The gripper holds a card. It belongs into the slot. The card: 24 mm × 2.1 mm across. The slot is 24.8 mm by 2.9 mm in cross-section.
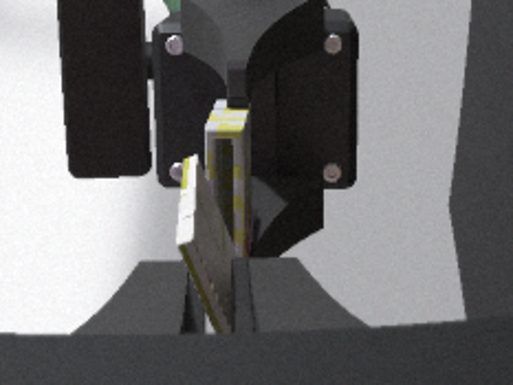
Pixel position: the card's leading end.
(218, 224)

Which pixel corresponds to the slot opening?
(225, 209)

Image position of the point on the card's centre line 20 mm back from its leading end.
(219, 281)

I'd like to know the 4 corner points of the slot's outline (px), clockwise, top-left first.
(215, 139), (232, 139), (234, 275), (218, 274)

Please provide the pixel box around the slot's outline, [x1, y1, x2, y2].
[215, 139, 234, 275]

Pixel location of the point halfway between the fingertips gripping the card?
(218, 270)

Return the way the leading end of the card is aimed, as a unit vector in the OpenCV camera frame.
[0.01, -0.20, 0.98]

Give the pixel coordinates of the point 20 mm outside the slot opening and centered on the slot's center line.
(213, 254)

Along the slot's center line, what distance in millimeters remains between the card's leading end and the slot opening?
12.4 mm

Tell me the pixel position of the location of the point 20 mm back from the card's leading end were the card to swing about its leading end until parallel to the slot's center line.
(204, 277)

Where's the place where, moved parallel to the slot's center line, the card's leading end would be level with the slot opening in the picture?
(225, 198)

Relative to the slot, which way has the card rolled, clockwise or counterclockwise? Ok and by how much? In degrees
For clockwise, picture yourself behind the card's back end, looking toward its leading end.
Counterclockwise, 19°

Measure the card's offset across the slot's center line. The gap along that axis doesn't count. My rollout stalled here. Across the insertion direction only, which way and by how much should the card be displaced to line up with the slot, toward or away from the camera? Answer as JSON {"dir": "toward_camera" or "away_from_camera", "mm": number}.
{"dir": "away_from_camera", "mm": 1.8}

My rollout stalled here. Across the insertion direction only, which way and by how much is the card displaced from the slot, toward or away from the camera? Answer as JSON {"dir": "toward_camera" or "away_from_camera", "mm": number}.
{"dir": "toward_camera", "mm": 1.8}

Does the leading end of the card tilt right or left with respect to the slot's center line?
Left

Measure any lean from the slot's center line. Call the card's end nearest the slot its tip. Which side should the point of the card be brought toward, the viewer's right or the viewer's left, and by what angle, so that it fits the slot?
The viewer's right, 6°

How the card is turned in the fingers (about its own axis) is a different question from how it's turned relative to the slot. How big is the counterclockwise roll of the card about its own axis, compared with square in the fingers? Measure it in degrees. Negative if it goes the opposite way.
19
